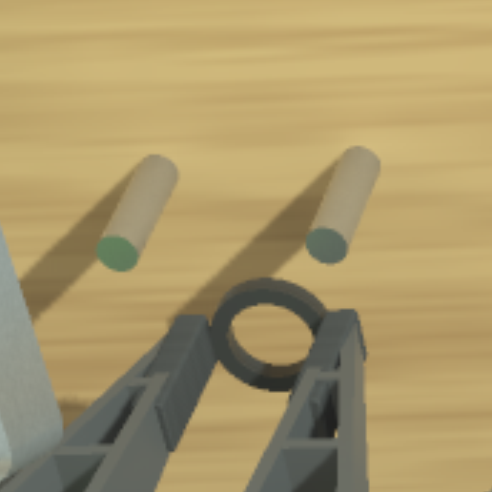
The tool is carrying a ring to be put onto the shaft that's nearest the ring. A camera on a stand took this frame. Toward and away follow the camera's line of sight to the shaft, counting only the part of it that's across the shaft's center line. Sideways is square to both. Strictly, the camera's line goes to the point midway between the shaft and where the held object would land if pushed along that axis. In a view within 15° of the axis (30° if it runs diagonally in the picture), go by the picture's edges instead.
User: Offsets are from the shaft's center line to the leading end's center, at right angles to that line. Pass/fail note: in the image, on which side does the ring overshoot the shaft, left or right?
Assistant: Left

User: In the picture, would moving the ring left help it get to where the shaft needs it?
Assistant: No

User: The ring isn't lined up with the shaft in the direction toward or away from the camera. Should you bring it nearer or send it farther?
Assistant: Nearer

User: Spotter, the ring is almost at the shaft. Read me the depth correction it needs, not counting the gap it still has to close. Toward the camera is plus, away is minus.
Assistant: +12.4 mm
